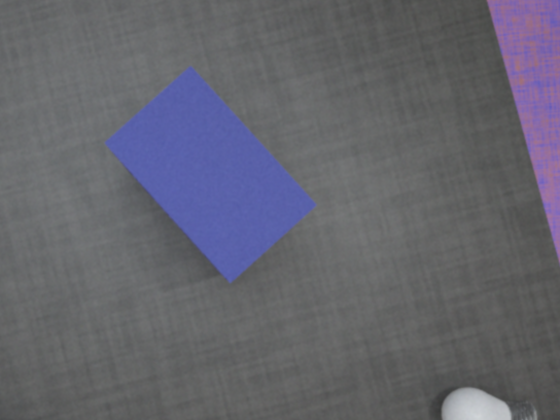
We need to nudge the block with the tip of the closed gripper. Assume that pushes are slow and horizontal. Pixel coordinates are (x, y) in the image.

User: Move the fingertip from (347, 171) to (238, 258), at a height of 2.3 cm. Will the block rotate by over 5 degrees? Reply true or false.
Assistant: true

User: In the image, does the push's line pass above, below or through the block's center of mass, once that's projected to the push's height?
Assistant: Below it

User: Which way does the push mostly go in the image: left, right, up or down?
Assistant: left
